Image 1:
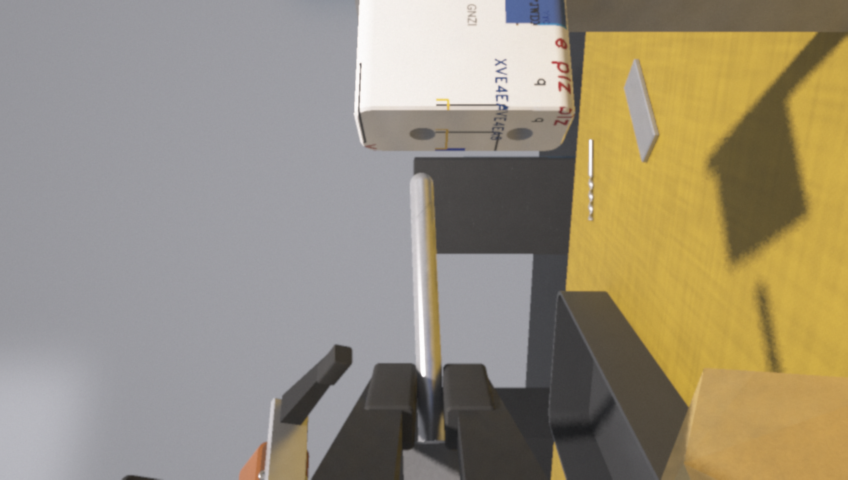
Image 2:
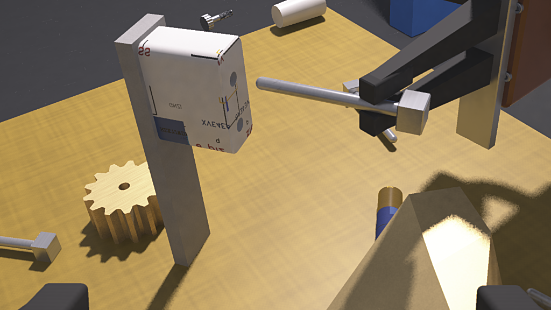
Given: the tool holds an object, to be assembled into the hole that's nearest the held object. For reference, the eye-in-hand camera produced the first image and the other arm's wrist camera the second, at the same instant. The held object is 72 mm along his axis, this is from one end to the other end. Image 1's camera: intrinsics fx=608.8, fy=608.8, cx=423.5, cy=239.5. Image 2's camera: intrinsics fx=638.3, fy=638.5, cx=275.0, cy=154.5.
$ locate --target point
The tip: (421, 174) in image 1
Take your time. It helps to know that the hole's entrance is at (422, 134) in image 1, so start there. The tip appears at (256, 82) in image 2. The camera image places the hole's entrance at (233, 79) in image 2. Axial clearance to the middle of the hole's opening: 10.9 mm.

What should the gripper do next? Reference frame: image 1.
Swing the object's tail end 3° to the left, pivoting on its tip. Then guide it straight in.

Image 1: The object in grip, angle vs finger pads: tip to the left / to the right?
Left

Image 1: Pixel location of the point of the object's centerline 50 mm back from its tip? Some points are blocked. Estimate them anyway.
(429, 384)

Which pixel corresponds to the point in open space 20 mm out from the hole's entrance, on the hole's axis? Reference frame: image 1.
(421, 209)

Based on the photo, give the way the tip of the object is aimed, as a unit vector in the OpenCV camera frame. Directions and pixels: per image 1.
[-0.04, -0.95, 0.31]

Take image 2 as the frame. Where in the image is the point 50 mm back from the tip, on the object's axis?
(371, 104)

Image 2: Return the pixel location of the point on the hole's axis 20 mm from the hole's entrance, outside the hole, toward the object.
(276, 85)

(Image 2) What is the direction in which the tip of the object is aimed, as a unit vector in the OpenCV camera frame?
[-0.92, -0.21, 0.33]

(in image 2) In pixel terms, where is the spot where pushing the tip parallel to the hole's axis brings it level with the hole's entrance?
(233, 78)

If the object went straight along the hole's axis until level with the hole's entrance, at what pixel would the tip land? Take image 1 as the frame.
(421, 134)

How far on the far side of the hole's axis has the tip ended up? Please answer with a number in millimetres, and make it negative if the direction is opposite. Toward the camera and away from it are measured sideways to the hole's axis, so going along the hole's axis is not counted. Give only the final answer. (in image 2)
0
